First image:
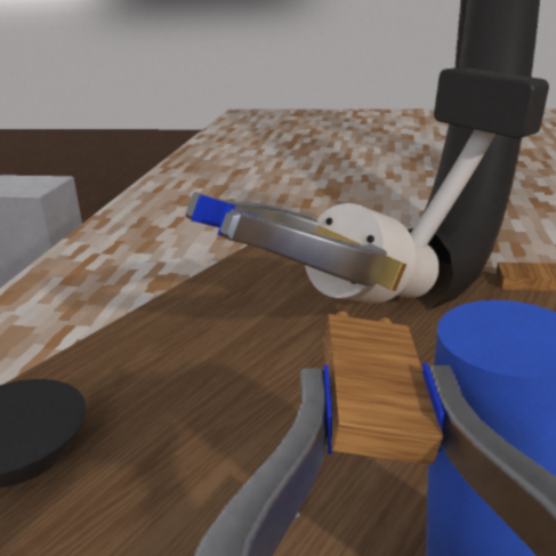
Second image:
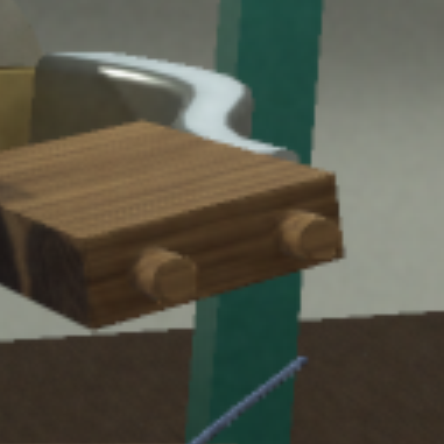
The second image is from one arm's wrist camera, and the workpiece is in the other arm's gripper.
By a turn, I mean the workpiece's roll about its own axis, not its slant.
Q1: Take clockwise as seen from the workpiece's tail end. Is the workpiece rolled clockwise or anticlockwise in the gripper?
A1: Clockwise
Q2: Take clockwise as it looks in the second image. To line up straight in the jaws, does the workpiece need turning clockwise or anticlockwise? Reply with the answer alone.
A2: Clockwise
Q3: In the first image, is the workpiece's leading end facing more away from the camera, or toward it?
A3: Away
